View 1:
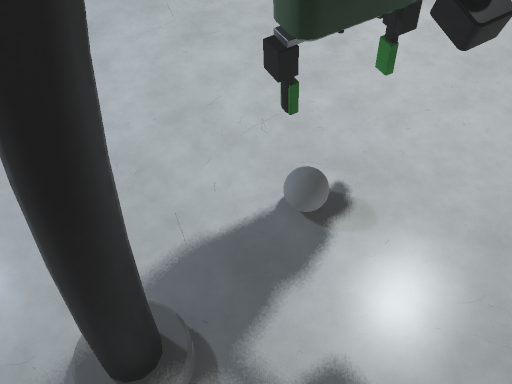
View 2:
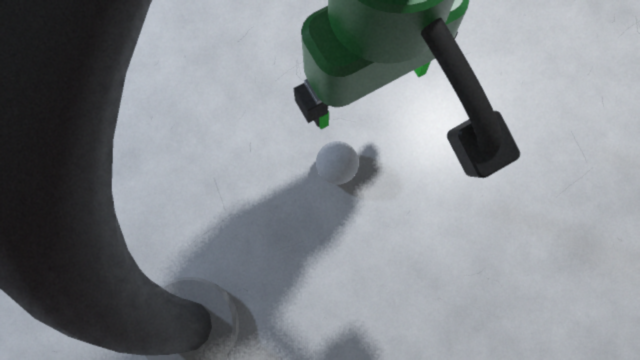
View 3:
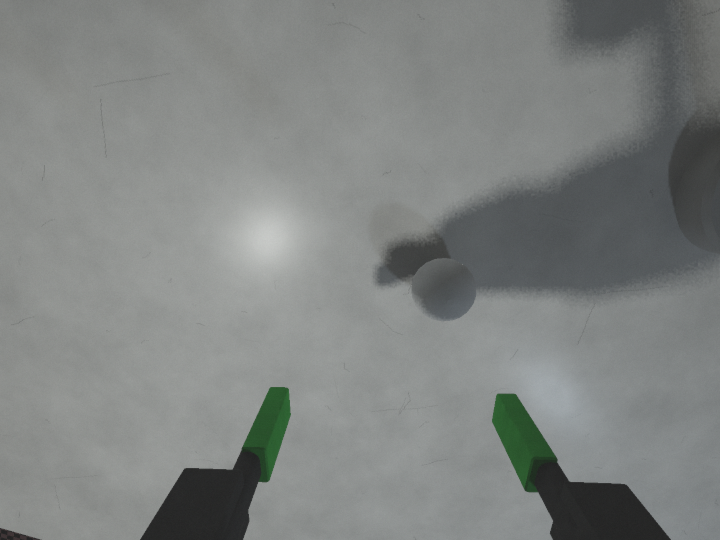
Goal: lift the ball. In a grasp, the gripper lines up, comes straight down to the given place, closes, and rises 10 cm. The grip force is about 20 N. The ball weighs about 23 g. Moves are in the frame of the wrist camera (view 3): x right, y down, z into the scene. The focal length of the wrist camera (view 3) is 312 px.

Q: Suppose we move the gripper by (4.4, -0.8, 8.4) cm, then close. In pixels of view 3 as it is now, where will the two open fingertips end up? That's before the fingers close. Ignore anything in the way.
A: (380, 338) and (505, 341)

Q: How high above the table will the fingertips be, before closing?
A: 2.5 cm

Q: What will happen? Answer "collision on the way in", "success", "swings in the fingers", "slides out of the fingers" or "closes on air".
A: closes on air
